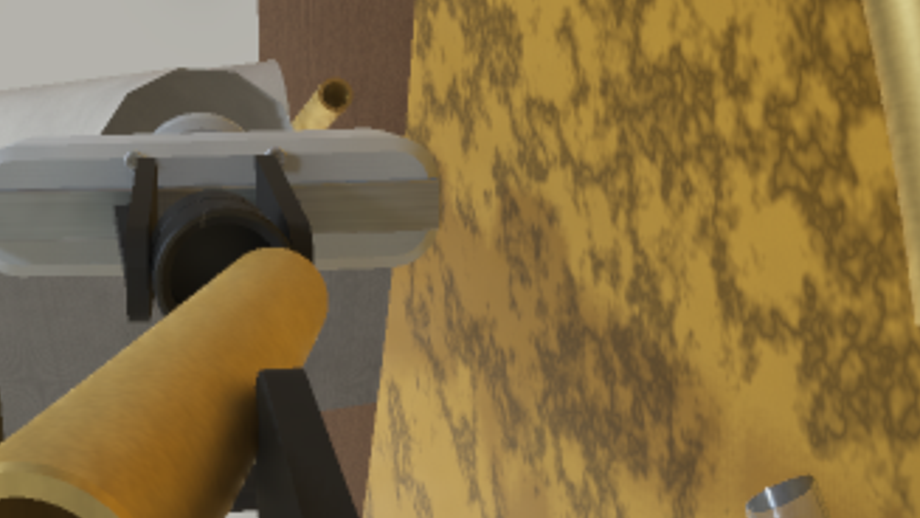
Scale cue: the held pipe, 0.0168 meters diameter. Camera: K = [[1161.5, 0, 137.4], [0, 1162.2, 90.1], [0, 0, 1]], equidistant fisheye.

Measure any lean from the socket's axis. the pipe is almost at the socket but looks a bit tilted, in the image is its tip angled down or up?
its tip is angled down.
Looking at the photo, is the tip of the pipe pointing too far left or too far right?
It's pointing too far right.
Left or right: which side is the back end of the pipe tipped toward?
Left
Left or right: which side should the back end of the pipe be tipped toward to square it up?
Right
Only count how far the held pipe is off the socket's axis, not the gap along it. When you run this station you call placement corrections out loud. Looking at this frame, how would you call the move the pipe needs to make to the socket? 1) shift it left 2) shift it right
1
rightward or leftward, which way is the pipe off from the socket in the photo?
rightward
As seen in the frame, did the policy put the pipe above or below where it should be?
Below
